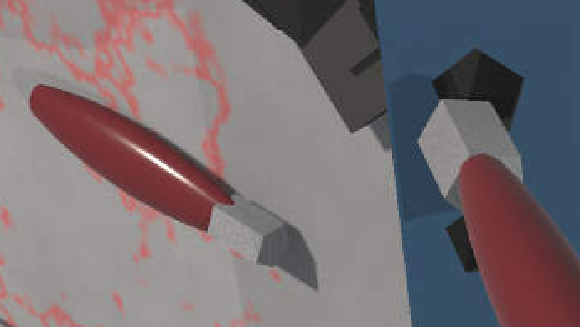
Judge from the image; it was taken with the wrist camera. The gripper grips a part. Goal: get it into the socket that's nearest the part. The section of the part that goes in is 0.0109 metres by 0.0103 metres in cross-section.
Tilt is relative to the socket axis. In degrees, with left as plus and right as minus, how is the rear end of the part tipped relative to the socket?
-20°

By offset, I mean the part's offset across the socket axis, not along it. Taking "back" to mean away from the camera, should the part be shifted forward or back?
forward

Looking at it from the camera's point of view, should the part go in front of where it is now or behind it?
front

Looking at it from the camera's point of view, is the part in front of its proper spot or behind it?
behind

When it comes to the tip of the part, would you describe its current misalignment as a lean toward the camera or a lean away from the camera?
Toward

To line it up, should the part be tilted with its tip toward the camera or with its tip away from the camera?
Tilt it 2° with its tip away from the camera.

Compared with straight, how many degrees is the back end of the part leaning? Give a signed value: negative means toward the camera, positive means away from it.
+2°

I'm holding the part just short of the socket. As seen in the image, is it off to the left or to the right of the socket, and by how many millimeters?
To the left, 1.9 mm

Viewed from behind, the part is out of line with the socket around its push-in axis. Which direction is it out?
Counterclockwise

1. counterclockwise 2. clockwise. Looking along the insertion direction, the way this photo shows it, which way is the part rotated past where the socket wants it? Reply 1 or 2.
1

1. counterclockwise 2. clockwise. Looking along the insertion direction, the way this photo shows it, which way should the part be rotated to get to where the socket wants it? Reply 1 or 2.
2
